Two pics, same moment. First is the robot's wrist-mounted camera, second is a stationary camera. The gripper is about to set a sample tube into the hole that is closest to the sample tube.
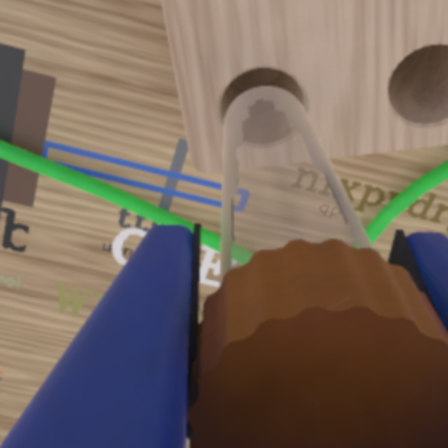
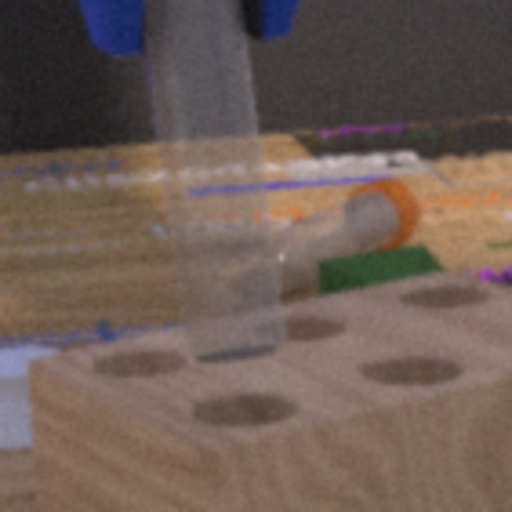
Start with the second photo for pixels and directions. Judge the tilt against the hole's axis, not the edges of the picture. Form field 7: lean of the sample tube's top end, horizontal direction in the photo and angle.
Left, 6°
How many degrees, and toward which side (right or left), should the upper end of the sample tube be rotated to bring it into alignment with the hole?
6° to the right
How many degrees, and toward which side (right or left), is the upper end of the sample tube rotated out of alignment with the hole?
6° to the left
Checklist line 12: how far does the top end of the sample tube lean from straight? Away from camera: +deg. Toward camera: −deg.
9°
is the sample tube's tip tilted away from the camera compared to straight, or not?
no
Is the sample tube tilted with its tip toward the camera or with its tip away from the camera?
It's tilted 9° with its tip toward the camera.
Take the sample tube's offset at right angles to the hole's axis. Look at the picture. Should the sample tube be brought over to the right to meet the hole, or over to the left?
right
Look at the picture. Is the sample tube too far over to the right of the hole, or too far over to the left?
left
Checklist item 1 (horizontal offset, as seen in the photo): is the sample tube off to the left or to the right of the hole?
Left
